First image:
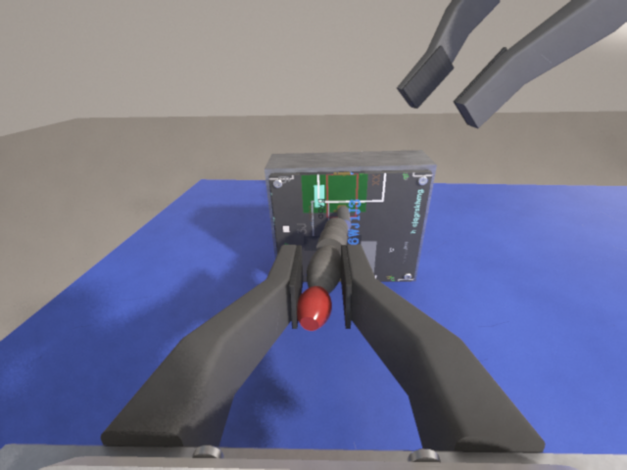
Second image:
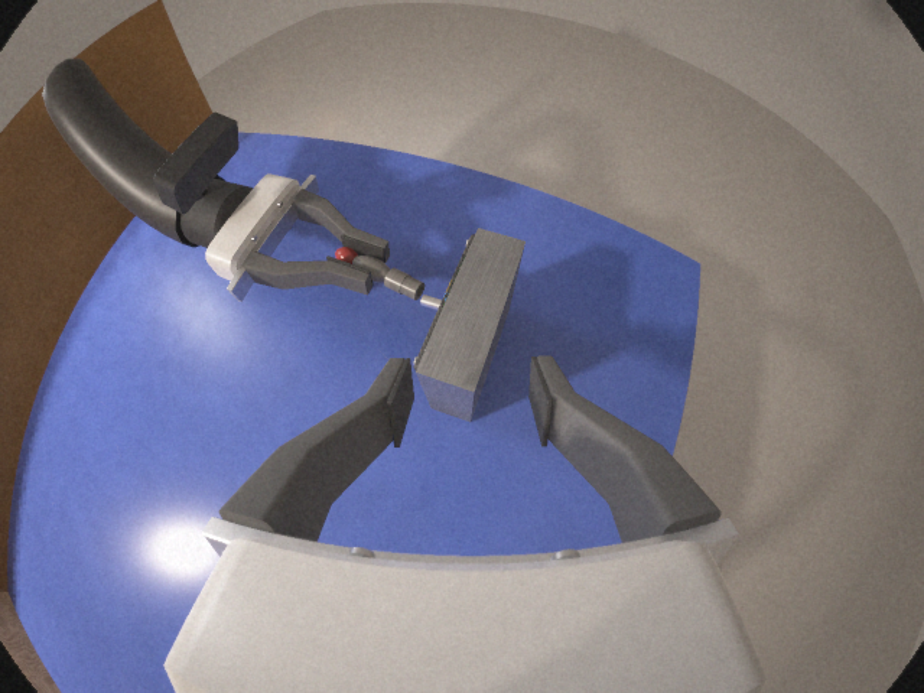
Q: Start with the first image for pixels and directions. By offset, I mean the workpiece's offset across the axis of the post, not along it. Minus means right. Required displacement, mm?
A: -5 mm

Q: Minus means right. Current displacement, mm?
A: 5 mm

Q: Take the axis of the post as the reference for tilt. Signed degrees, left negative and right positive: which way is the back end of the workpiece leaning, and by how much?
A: -10°

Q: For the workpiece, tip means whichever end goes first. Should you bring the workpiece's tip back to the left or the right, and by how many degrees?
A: The left, 10°

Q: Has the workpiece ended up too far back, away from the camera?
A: No

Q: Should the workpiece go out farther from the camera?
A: Yes

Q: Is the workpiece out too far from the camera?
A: No

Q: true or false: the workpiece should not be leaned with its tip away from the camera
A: true

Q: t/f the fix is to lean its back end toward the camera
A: false
